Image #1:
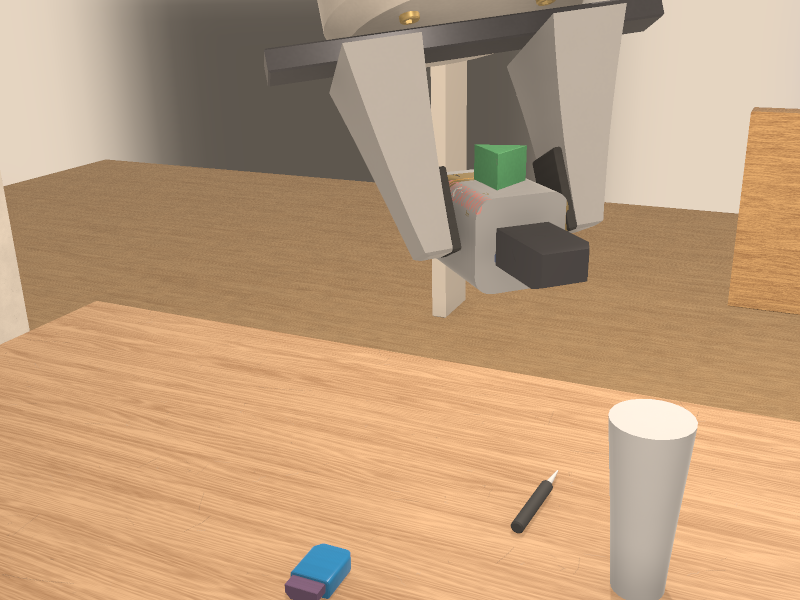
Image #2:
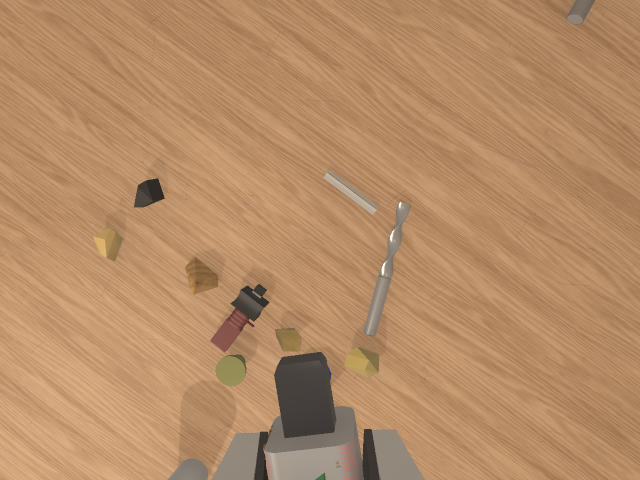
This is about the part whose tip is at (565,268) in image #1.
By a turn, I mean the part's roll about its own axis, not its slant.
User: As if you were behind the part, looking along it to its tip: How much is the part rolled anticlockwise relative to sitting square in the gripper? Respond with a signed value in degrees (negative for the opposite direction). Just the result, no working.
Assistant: 5.9
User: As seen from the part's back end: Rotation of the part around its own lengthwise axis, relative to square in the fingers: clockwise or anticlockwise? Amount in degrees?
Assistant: 5.9 deg anticlockwise
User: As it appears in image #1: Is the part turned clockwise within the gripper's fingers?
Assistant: yes
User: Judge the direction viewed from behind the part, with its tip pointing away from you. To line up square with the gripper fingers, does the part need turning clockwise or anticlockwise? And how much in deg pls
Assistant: 5.9 deg clockwise
